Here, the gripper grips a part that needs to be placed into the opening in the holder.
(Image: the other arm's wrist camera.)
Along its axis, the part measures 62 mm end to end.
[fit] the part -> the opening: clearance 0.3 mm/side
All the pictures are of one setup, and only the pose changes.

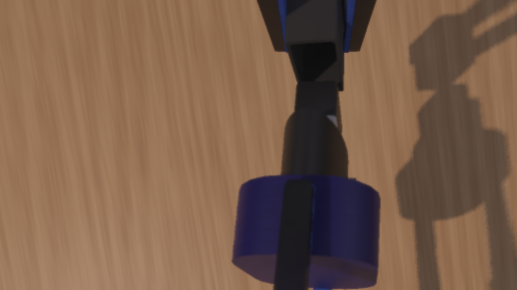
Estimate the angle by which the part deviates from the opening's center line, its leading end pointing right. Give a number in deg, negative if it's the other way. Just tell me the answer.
+3
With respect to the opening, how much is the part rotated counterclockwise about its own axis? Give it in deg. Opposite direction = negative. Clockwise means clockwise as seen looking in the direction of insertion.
0
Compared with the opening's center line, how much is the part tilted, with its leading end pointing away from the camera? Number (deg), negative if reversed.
+6
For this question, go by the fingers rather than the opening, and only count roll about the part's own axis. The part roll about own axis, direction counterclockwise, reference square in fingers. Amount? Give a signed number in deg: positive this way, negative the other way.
0
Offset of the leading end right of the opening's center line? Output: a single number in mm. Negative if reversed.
+1.5

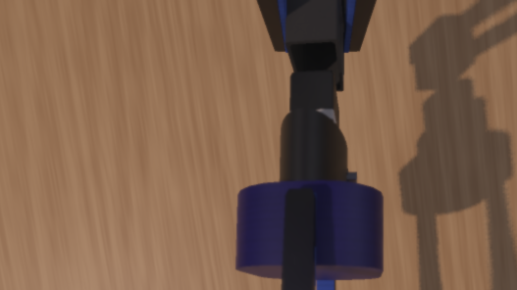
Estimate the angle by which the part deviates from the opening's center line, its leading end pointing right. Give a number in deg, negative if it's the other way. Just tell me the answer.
0
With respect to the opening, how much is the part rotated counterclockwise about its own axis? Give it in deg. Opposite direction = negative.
0
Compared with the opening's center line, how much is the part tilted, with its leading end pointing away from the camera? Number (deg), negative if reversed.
0
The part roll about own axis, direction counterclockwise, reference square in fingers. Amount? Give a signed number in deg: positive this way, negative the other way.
0
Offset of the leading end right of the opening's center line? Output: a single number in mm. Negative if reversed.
0.0
